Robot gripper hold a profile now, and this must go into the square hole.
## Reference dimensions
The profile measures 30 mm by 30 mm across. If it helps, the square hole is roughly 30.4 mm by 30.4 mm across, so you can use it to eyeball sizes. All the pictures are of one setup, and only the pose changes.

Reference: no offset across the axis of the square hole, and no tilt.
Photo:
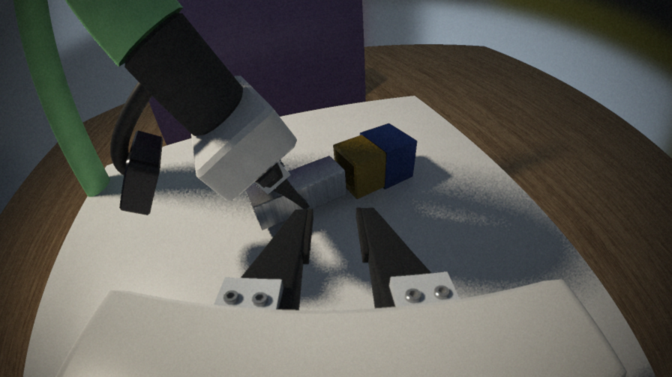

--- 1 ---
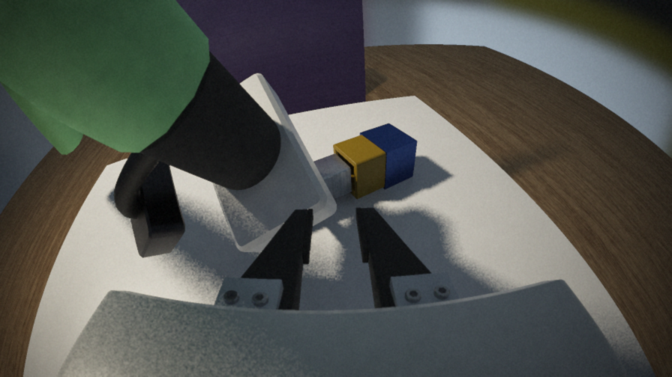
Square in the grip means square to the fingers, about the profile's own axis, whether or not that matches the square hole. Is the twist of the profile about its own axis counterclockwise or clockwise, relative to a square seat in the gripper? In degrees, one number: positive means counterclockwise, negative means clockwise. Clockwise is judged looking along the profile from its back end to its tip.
28.8

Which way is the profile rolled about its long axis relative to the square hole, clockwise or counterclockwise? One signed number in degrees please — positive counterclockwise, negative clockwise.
0.0

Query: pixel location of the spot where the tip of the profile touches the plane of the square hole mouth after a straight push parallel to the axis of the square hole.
(345,171)

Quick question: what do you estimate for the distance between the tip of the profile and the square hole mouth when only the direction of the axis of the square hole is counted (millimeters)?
2.3

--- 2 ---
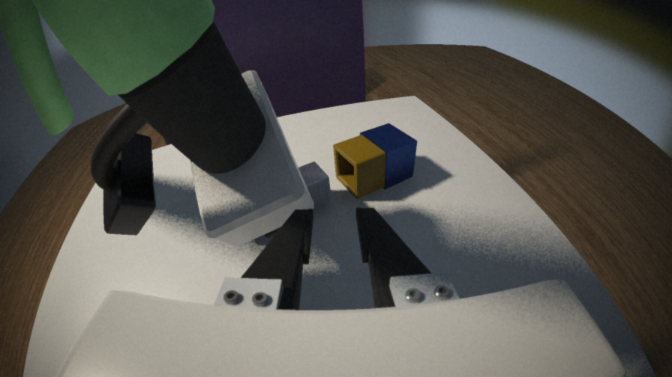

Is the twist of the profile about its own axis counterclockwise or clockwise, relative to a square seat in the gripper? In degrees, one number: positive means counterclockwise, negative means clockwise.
24.6

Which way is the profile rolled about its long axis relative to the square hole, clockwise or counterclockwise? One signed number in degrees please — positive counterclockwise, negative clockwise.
0.0

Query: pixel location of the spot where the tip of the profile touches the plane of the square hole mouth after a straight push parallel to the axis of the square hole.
(345,171)

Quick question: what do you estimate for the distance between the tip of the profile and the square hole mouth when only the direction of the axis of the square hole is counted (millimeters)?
24.2

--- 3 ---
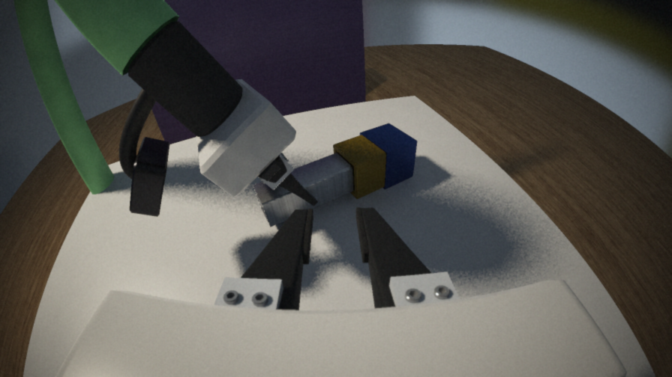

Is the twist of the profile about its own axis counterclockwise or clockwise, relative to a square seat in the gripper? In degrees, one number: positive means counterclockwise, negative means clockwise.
-3.9

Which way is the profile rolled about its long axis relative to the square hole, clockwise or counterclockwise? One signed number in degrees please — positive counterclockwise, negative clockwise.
0.0

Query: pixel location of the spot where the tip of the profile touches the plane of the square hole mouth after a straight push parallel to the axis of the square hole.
(345,171)

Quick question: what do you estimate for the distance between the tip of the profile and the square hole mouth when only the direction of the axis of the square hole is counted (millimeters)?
0.5

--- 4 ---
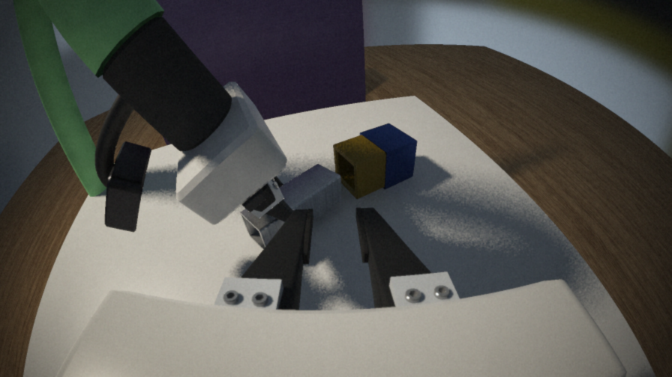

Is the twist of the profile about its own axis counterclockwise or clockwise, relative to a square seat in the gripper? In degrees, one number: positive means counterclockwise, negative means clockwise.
0.5

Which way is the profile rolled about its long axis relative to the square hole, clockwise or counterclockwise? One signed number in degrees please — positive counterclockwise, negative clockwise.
0.0

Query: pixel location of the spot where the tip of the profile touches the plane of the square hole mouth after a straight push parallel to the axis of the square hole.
(347,174)

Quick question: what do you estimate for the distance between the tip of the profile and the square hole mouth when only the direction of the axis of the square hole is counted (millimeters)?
19.9

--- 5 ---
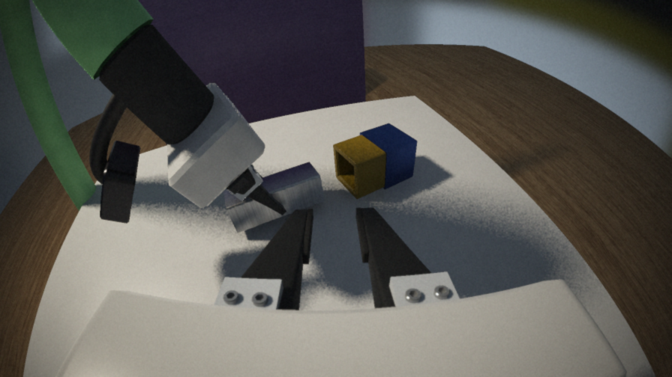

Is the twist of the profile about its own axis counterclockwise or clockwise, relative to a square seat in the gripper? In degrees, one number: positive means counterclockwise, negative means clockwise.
5.1

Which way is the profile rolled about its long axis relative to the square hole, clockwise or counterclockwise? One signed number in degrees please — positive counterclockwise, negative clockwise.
5.1

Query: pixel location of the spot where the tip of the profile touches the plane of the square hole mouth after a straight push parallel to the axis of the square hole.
(343,170)

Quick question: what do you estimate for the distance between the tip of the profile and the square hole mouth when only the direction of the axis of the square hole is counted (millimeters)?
28.9

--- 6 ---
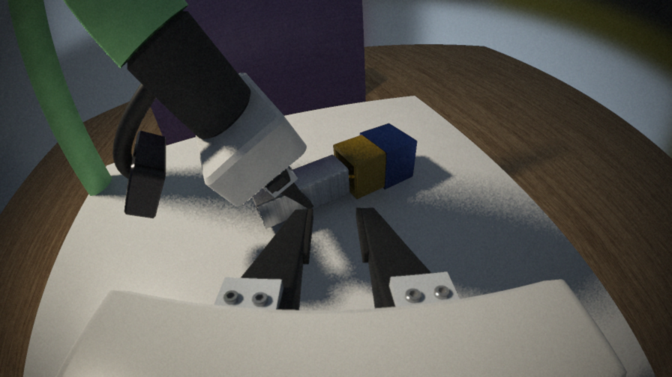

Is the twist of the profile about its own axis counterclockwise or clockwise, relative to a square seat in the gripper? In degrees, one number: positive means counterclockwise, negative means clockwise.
4.0

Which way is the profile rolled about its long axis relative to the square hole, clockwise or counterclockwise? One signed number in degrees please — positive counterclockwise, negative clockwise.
0.0

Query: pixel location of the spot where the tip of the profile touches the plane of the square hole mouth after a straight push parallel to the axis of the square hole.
(345,171)

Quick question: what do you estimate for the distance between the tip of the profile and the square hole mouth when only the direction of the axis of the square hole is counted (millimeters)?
4.8

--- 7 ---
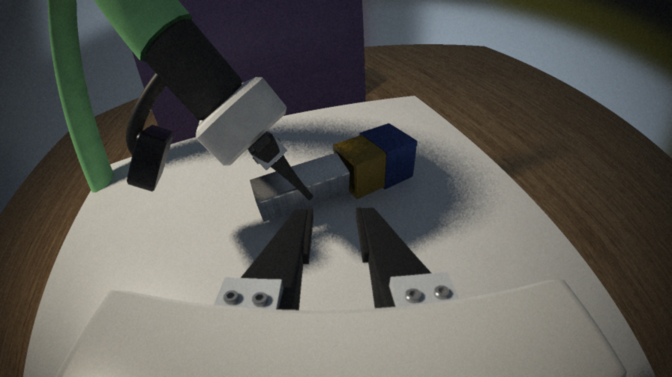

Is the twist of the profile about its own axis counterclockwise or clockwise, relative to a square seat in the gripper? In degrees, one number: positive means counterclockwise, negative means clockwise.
-25.5

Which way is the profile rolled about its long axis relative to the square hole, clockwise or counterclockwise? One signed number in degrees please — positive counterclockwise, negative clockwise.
-9.4

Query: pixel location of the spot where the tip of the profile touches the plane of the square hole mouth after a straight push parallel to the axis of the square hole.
(345,171)

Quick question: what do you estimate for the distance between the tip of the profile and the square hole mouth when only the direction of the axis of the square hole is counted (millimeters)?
3.1
